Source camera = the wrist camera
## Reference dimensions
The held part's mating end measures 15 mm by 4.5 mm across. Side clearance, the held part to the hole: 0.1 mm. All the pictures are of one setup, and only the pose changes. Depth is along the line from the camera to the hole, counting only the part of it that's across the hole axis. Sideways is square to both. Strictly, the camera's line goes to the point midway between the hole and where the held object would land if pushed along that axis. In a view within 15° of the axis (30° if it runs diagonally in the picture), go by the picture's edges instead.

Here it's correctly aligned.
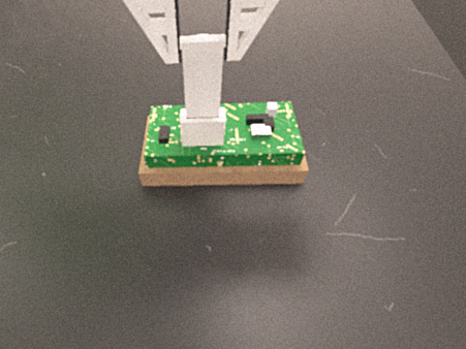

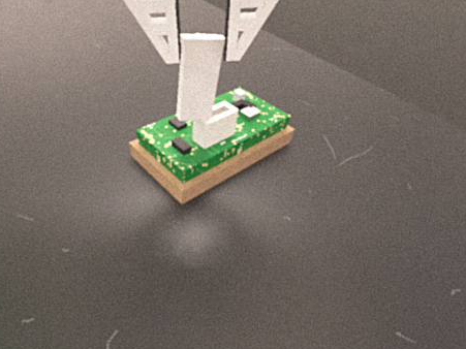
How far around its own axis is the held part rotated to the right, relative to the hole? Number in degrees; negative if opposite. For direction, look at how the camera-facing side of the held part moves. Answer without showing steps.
-20
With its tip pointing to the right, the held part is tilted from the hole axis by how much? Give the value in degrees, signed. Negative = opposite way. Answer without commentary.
-4
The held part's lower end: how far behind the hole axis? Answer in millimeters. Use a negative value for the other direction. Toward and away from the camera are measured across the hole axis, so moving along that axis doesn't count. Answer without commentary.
-9.6
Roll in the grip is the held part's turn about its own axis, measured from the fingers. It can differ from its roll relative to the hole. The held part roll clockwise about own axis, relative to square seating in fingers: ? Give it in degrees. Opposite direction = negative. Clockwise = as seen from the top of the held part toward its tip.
-21
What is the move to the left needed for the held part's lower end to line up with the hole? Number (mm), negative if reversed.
-10.0
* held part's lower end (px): (193, 117)

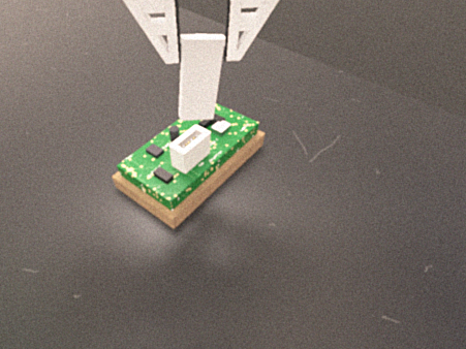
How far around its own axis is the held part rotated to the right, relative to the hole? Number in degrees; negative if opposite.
-36
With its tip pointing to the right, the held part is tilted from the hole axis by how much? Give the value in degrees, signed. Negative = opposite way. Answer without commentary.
-7
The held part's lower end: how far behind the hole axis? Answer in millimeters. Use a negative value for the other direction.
-2.8
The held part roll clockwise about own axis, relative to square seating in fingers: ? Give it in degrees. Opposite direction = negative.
-14
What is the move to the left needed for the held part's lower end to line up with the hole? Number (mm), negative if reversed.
+3.1
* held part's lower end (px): (195, 117)

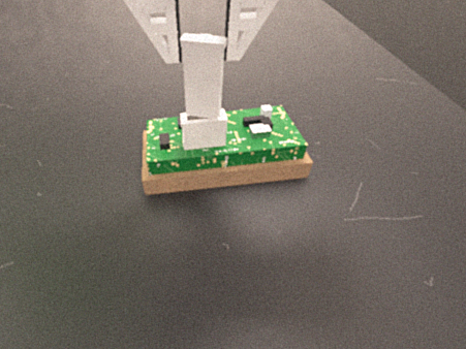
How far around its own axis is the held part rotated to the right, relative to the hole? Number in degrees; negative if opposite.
-23
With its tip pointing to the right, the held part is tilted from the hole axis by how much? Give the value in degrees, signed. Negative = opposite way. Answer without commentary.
-1
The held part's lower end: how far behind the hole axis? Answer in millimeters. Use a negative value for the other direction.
0.0
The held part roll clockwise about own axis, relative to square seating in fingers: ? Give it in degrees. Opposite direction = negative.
+16
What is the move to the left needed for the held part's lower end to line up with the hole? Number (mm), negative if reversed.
0.0
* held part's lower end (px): (203, 114)

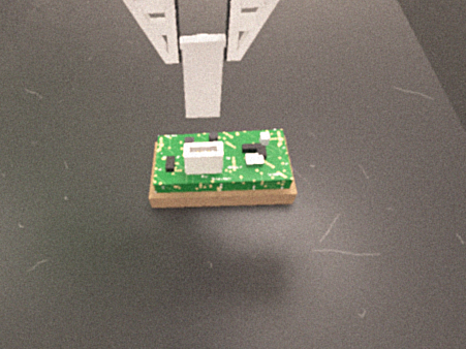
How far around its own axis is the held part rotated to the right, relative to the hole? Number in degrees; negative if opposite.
+1
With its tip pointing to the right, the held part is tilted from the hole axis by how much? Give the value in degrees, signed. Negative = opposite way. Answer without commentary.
-2
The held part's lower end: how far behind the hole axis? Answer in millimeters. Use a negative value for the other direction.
-1.6
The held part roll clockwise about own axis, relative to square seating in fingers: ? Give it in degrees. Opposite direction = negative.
-1
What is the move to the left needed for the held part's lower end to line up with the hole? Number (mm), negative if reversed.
+0.3
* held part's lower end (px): (202, 114)

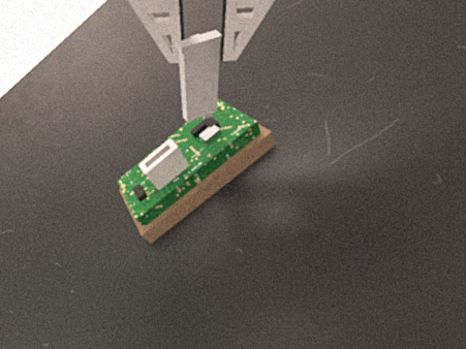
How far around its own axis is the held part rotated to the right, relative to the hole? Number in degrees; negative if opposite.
-2
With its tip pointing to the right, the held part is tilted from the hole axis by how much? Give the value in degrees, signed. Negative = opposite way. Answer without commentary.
-22
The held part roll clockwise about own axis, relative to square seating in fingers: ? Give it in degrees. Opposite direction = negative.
-28
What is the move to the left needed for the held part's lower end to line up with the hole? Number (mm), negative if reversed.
+27.0
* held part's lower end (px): (199, 114)

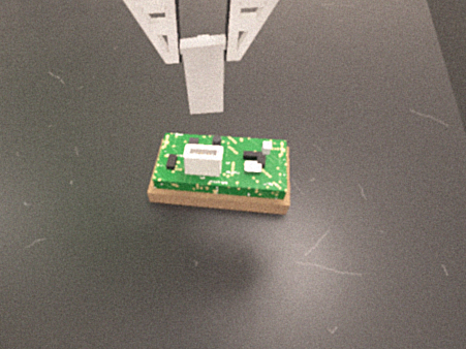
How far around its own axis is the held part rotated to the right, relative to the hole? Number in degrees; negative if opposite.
+6
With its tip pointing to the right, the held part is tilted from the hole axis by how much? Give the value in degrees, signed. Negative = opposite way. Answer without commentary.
+3
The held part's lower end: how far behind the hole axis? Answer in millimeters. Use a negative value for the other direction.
-0.2
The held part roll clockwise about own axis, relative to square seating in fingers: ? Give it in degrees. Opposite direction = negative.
+1
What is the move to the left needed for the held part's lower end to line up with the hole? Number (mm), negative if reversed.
+1.7
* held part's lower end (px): (206, 109)

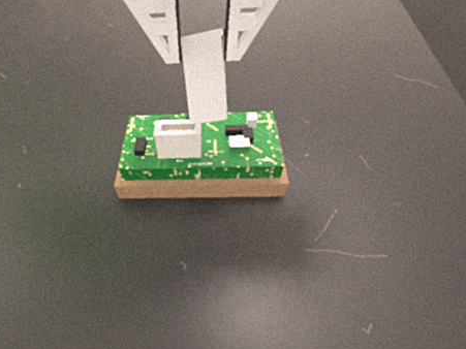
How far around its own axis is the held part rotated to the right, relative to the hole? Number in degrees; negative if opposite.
-11
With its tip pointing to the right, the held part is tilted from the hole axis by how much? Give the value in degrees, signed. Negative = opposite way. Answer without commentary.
+5
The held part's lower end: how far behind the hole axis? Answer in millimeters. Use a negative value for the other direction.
-2.3
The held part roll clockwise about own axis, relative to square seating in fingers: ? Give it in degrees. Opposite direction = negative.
+13
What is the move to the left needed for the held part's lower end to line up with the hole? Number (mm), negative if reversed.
+13.5
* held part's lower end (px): (208, 121)
